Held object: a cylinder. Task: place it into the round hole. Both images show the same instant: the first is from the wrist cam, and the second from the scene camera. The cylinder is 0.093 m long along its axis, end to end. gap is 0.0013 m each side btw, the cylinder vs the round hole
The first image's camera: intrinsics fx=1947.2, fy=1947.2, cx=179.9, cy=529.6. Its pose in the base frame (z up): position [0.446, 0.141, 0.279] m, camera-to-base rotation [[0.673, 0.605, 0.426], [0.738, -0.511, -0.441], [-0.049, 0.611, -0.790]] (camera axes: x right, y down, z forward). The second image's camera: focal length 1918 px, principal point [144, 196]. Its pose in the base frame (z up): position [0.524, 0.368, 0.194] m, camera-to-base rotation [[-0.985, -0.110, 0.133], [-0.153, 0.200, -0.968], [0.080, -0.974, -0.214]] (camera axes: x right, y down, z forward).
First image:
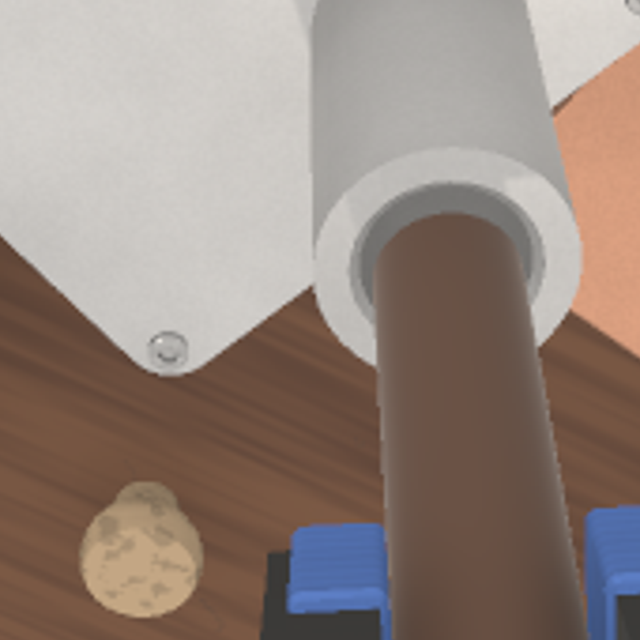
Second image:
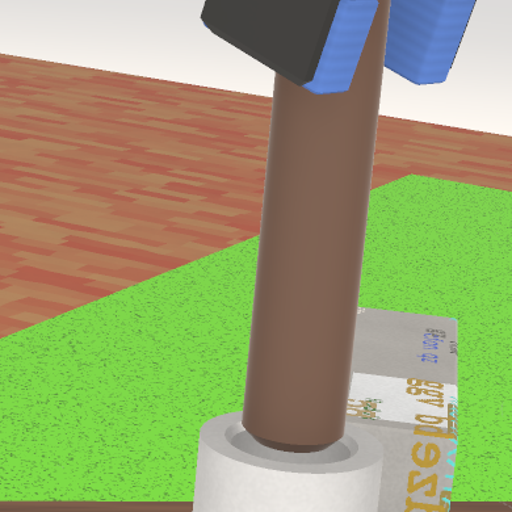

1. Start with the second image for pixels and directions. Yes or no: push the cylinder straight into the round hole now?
Yes. It's lined up and straight, so push it straight in.
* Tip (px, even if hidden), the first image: [446, 270]
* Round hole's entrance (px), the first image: [446, 269]
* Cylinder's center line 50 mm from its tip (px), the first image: [480, 562]
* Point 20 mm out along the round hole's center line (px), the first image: [458, 371]
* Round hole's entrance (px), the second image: [291, 440]
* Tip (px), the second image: [291, 439]
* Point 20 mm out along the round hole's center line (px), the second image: [304, 316]
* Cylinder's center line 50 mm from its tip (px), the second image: [323, 123]
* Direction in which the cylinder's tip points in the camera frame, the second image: [-0.08, 0.97, 0.21]
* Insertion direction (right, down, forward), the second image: [-0.08, 0.97, 0.21]
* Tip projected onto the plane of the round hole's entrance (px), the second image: [291, 440]
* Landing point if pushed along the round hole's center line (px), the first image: [446, 269]
